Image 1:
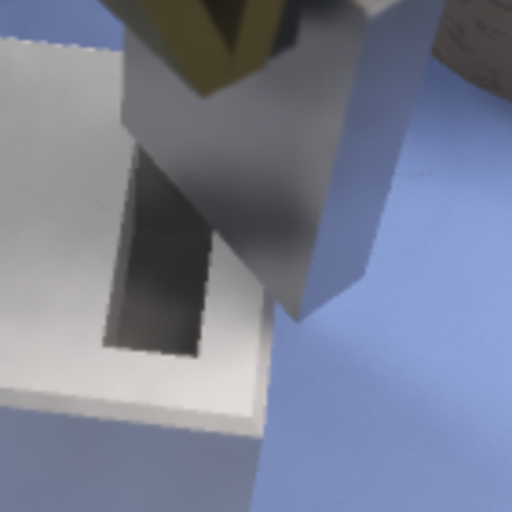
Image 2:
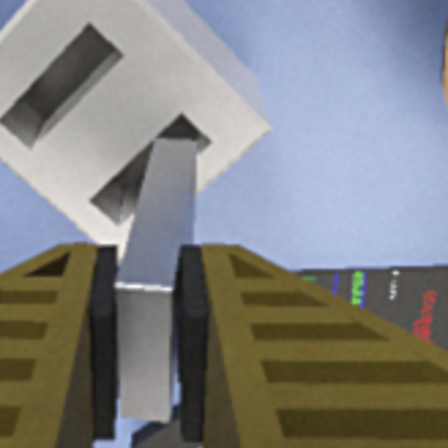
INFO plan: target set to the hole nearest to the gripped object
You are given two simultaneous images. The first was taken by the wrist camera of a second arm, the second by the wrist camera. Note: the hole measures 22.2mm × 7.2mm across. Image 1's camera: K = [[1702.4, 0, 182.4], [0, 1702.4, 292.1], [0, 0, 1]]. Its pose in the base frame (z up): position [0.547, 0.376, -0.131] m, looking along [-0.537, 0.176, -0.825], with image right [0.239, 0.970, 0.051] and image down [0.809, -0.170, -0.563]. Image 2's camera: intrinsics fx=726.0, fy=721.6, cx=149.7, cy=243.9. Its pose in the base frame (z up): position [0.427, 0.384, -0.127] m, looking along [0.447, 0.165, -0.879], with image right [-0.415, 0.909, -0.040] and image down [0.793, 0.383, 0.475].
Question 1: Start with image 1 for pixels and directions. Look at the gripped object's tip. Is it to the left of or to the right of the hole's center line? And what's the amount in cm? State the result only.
Right, 0.53 cm
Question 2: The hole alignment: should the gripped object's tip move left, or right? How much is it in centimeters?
Left, 0.53 cm
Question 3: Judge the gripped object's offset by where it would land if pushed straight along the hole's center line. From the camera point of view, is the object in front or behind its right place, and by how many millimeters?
Behind, 0.9 mm
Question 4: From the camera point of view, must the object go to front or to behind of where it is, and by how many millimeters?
To front, 0.9 mm
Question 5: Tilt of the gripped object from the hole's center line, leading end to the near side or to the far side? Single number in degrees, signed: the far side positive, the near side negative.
7
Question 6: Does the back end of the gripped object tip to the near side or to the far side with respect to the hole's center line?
Near side
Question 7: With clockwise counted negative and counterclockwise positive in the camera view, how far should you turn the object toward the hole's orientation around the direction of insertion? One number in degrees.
-44°
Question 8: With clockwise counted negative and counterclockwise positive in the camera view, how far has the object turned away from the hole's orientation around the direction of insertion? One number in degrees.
+44°
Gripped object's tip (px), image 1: (239, 200)
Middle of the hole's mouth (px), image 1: (166, 233)
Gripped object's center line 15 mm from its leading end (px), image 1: (255, 90)
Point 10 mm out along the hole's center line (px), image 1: (172, 152)
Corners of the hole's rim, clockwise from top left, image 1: (138, 119), (226, 129), (198, 358), (101, 346)
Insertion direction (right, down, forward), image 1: [-0.05, 0.56, 0.83]
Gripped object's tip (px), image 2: (175, 199)
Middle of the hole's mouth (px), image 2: (148, 172)
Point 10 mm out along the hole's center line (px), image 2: (146, 197)
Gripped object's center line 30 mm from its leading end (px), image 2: (152, 315)
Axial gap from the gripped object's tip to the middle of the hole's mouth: 0.39 cm
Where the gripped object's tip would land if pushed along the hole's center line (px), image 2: (175, 189)
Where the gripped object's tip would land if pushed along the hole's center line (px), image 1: (235, 230)
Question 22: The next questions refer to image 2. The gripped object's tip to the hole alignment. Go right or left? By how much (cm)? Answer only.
Left, 0.46 cm
